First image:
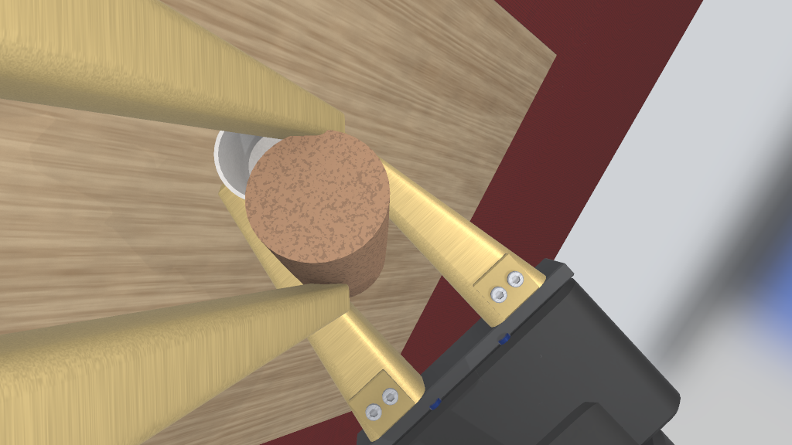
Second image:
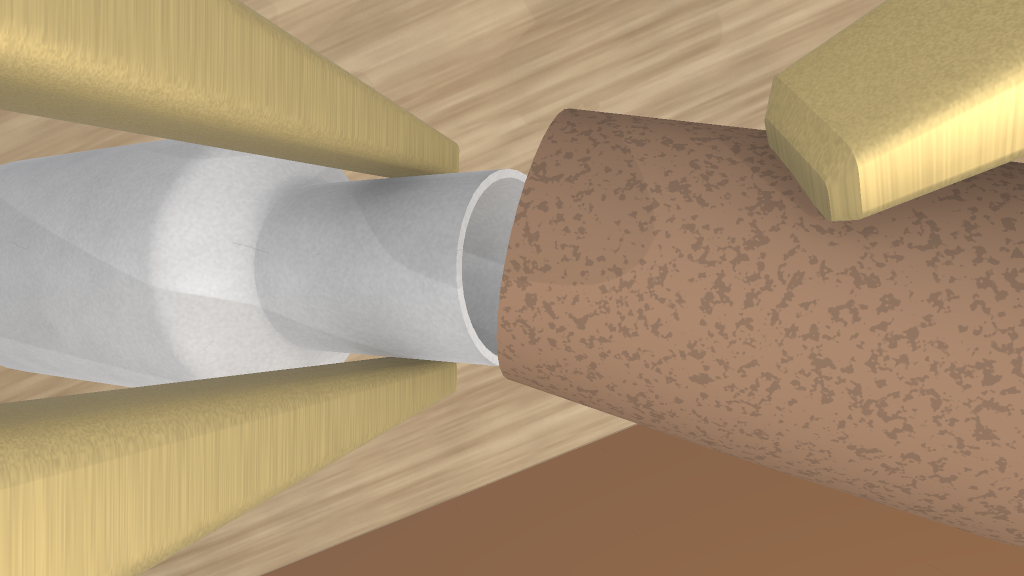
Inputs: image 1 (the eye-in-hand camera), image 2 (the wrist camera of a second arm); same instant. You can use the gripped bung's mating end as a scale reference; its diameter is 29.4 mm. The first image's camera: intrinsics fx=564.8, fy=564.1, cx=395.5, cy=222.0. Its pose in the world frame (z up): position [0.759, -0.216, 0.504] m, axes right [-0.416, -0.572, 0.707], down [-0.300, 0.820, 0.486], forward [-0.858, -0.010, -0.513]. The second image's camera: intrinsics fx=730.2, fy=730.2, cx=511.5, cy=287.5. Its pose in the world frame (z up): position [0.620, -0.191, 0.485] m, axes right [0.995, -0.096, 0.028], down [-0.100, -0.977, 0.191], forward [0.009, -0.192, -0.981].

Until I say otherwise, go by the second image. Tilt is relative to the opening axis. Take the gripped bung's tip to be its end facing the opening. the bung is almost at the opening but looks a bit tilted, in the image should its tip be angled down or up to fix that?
its tip should be angled down.

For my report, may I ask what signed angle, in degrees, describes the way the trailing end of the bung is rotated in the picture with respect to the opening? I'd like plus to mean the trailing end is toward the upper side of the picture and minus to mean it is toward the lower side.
-12.8°
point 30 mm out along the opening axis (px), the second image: [689, 269]
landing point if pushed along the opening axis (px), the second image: [331, 249]
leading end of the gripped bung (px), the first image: [339, 253]
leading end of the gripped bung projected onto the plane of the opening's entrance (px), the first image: [345, 248]
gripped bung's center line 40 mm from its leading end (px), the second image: [993, 347]
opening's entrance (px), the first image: [263, 154]
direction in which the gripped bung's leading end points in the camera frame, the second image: [-0.94, -0.23, 0.24]
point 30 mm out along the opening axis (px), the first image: [241, 142]
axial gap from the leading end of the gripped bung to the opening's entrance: 29 mm

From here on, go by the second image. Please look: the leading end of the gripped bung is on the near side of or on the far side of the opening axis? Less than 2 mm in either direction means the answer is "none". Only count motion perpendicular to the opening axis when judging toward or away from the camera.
near side

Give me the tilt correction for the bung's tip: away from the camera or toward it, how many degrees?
Away from the camera, 16.5°

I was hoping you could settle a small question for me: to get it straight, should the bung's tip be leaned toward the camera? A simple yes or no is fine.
No
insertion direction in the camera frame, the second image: [-0.86, -0.02, 0.52]
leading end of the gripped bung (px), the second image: [543, 246]
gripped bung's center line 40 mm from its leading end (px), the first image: [319, 199]
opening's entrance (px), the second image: [513, 268]

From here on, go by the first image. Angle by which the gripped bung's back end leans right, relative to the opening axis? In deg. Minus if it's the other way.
-2.1

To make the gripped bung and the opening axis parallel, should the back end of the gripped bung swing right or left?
right
